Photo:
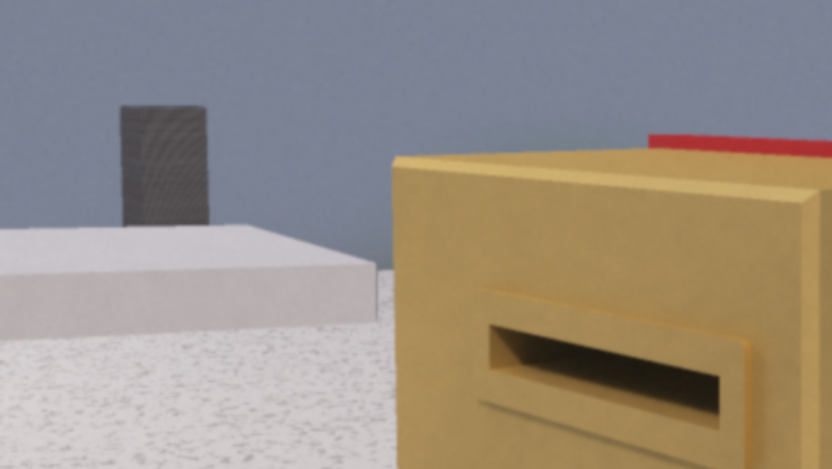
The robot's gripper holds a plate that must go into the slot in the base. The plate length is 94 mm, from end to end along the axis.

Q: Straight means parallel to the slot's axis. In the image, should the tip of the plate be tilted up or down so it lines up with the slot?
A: up
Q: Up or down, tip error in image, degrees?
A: Down 3°
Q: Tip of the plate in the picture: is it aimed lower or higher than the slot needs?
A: lower
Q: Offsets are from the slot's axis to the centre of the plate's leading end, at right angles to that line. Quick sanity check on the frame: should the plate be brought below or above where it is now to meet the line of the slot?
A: Below
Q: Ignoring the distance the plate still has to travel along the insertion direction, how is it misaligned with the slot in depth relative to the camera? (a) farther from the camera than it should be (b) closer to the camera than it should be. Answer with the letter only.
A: b
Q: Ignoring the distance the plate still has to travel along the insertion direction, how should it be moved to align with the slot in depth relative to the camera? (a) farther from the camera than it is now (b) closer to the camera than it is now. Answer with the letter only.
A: a
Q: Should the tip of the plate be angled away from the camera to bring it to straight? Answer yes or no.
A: yes
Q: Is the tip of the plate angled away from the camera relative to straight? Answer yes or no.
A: no
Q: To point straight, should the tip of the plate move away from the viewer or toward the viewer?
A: away
